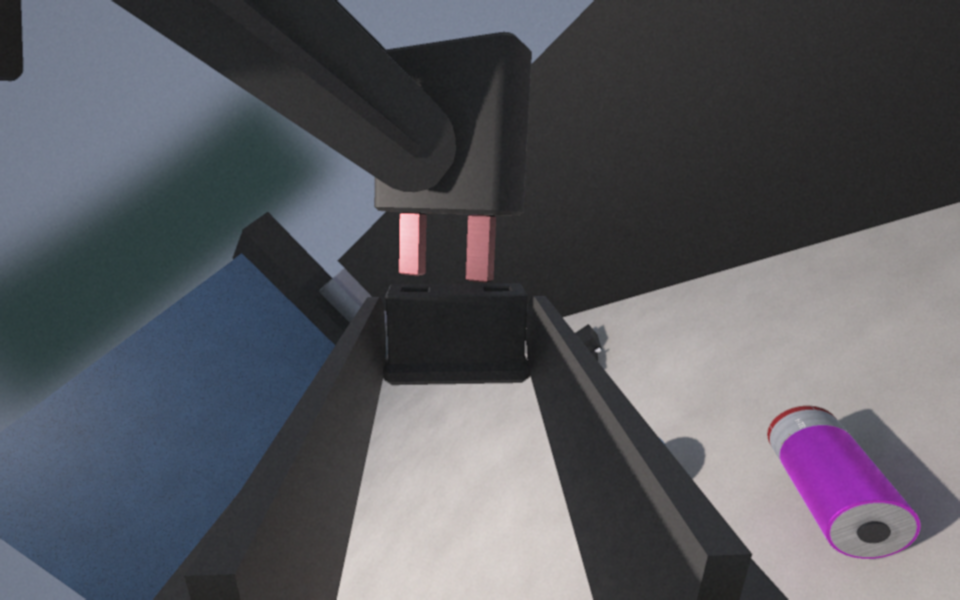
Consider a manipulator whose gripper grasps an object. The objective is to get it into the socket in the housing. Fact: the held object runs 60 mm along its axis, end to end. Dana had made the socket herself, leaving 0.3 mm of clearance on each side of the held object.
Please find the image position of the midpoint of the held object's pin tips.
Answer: (444, 277)

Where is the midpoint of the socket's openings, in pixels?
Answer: (456, 288)

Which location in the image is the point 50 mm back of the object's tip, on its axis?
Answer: (450, 90)

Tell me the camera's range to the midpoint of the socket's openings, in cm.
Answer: 12.8 cm

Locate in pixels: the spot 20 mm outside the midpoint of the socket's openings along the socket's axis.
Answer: (456, 213)

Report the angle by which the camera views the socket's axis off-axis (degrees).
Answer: 75.1°

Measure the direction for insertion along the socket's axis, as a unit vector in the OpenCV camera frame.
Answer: [-0.01, 0.96, 0.28]

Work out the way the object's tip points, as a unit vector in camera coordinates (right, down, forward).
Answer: [-0.04, 0.99, 0.17]

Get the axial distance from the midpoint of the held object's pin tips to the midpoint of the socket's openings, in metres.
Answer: 0.001 m

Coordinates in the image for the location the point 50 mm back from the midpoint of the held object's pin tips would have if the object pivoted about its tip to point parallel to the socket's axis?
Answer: (442, 85)

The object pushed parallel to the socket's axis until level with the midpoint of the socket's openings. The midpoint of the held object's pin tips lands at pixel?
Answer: (444, 282)

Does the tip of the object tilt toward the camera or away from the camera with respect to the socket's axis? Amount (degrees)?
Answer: Toward, 6.7°

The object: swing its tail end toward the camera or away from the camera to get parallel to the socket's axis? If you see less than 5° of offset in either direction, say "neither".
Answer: Toward

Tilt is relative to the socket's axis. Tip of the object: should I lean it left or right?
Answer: Right.

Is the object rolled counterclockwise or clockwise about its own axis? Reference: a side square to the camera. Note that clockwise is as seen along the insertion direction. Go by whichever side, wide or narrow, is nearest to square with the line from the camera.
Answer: Clockwise

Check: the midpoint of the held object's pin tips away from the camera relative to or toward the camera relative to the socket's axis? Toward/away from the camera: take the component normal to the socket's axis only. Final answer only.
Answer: Away

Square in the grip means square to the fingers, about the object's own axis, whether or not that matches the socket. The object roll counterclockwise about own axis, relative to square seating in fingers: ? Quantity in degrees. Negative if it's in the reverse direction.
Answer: -26.7

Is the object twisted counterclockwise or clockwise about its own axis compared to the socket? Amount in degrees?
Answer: Clockwise, 30.3°

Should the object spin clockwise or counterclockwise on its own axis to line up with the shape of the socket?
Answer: Counterclockwise
